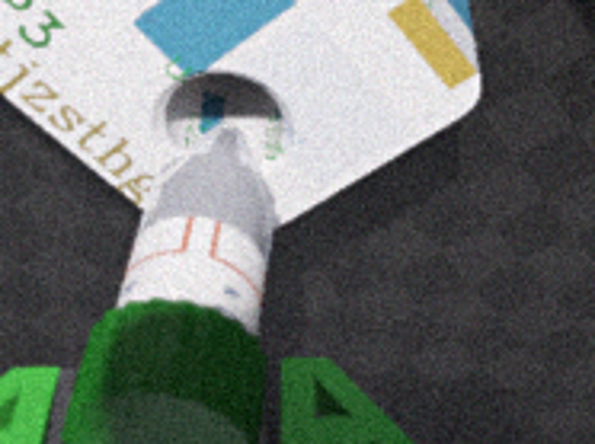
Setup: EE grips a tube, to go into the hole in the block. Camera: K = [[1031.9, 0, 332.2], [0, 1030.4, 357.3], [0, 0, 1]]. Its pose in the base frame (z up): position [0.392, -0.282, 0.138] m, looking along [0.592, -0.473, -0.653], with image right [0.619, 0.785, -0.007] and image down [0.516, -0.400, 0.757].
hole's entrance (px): (223, 131)
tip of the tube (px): (228, 134)
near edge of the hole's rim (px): (229, 80)
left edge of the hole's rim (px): (162, 122)
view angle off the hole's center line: 37°
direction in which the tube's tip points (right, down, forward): [0.07, -0.75, 0.65]
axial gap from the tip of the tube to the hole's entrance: 1 mm
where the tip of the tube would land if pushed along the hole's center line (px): (229, 128)

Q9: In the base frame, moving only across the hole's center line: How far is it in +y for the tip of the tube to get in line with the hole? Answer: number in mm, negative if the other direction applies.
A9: -1

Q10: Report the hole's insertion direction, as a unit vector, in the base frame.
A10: [0.00, 0.00, -1.00]

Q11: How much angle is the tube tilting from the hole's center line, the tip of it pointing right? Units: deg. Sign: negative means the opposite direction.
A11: 3

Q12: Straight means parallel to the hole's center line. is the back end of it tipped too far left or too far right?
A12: left

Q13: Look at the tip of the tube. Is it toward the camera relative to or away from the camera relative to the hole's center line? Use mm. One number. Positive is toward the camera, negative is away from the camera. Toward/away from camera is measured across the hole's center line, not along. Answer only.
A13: 1
